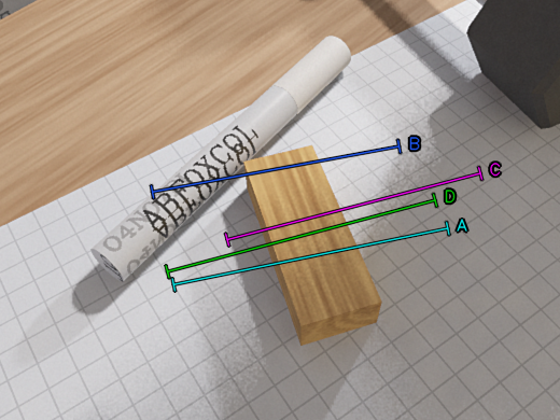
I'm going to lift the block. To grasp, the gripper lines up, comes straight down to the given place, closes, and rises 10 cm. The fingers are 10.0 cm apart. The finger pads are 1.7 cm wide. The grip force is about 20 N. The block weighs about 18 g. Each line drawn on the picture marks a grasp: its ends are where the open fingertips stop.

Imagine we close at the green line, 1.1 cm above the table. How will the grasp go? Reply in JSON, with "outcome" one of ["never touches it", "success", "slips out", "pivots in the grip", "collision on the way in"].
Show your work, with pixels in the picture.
Open fingertips: [167, 271] and [435, 200]
Way in: clear.
The fingers overlap it by 0.5 cm from their tips.
Width at the pads: 2.6 cm
Once gripped, the pads press on it head-on.
Weight: about 18 g
Center of mass: [306, 238], 0.1 cm horizontally from the middle of where it's gripped
The pads can hold that.
Answer: {"outcome": "success"}
